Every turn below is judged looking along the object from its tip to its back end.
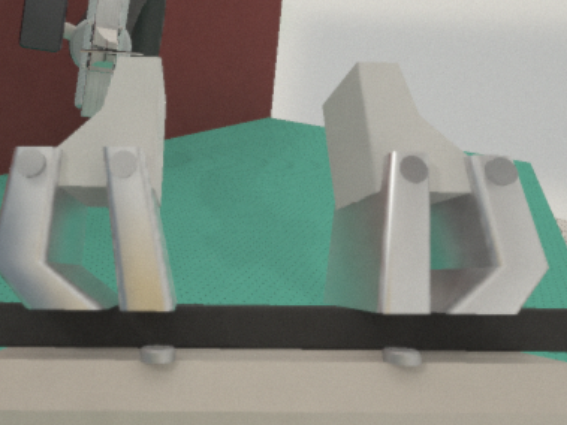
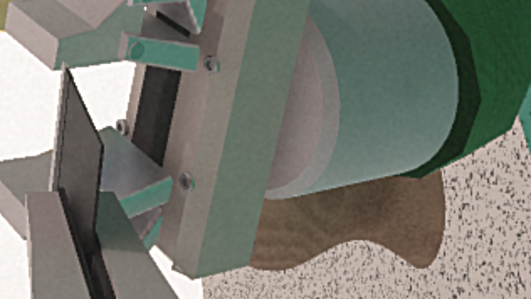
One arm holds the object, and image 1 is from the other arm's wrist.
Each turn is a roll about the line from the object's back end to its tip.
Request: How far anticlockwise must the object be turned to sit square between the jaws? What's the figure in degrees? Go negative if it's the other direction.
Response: -6.1

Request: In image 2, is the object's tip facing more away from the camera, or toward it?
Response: away

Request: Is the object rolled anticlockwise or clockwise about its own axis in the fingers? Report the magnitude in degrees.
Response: anticlockwise, 6.1 degrees
